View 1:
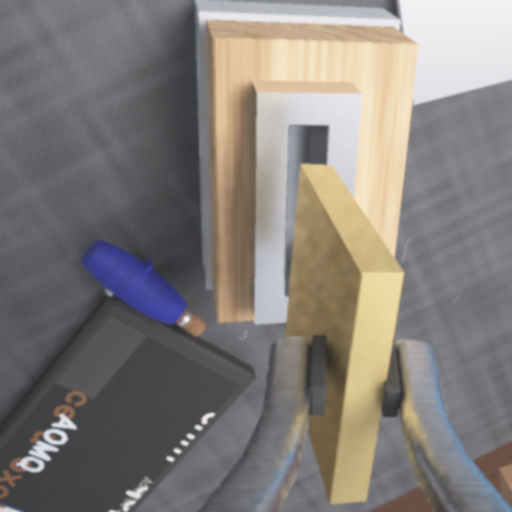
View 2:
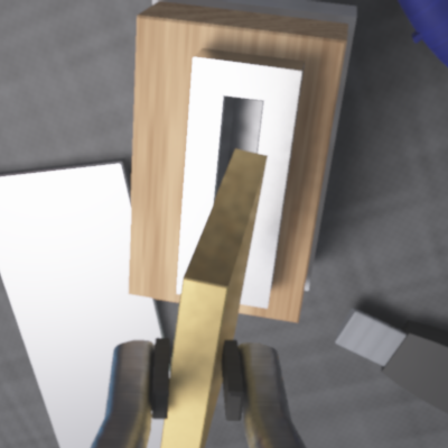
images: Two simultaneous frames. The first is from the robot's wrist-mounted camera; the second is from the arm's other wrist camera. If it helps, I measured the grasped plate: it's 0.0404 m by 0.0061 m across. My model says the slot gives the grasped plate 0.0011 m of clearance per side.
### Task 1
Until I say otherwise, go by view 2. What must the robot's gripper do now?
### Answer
Swing the grasped plate's rear end 2° toward the viewer, pivoting on its leading end. Twist it 3° anticlockwise, as seen from its rear end. Move the grasped plate 4.3 mm to the left. Then guide it straight in.
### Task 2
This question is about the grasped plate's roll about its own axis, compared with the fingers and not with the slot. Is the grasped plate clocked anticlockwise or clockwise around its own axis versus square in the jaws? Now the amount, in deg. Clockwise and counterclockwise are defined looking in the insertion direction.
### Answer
clockwise, 4°
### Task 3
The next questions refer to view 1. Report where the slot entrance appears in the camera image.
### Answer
(305, 216)
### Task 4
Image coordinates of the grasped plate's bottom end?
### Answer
(306, 261)
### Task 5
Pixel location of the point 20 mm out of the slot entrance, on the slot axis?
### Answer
(322, 256)
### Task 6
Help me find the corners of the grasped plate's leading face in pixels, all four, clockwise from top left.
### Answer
(300, 163), (331, 165), (311, 347), (283, 348)
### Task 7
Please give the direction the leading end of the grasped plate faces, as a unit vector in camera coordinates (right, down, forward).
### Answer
[-0.25, -0.45, 0.86]
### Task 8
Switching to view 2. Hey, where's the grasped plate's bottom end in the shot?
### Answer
(235, 247)
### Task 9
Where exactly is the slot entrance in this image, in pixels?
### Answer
(233, 192)
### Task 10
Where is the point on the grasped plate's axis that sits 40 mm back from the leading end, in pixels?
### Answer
(195, 373)
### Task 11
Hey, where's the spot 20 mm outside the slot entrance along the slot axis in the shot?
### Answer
(218, 230)
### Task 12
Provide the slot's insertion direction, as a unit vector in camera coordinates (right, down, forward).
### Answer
[0.18, -0.48, 0.86]
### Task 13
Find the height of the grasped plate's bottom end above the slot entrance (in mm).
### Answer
23.9 mm
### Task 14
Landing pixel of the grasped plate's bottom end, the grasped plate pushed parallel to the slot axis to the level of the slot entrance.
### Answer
(250, 200)
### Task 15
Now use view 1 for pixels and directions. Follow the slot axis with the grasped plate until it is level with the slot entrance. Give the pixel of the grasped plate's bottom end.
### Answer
(287, 212)
